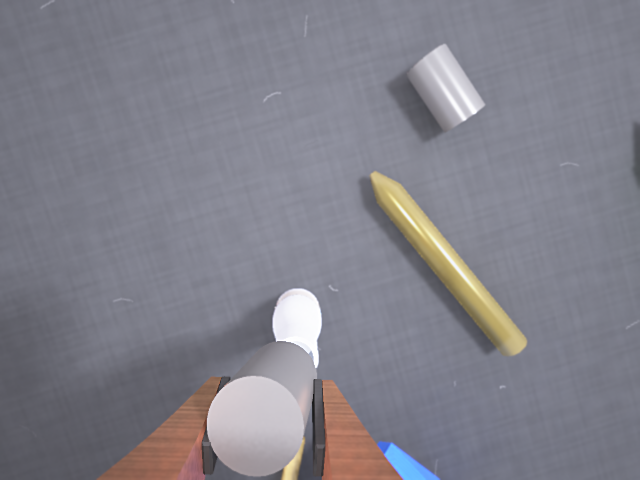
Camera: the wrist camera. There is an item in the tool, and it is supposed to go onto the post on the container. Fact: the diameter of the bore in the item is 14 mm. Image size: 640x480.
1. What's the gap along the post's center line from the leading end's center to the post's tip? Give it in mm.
11.3 mm
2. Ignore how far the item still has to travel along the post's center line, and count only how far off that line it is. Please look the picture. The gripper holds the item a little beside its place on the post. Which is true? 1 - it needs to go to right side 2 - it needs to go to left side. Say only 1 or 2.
1
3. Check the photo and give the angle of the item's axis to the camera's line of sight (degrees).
20.0°
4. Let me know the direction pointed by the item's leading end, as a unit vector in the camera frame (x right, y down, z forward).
[0.08, 0.04, 1.00]
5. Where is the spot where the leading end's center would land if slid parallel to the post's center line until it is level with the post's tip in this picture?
(284, 359)
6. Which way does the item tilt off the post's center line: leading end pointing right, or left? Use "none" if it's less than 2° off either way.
right
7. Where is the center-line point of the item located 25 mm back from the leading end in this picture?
(259, 417)
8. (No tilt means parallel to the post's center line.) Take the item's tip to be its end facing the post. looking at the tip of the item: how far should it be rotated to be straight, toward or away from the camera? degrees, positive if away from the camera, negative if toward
-4.7°
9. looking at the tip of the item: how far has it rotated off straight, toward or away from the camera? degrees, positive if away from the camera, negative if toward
+4.7°
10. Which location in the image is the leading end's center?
(282, 376)
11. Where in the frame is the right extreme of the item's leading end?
(317, 379)
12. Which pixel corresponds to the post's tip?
(295, 359)
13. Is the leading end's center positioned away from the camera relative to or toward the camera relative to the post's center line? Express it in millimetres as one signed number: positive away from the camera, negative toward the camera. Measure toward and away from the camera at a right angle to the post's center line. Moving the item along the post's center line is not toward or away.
0.3
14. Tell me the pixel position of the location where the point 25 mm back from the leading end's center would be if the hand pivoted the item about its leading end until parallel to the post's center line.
(275, 429)
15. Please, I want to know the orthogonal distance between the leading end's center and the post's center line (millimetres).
3.2 mm
